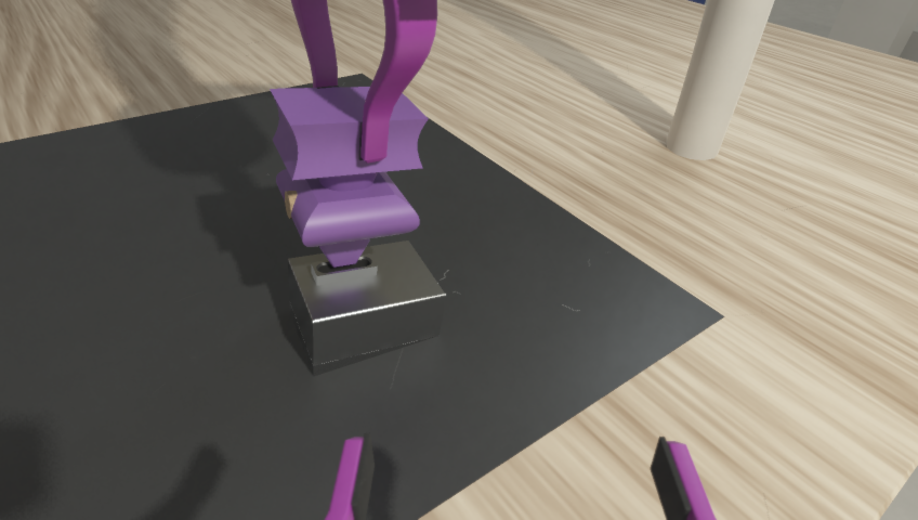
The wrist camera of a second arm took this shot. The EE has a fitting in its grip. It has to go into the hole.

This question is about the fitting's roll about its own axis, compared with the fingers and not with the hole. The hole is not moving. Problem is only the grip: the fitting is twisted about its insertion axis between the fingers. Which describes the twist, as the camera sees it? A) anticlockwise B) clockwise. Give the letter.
B
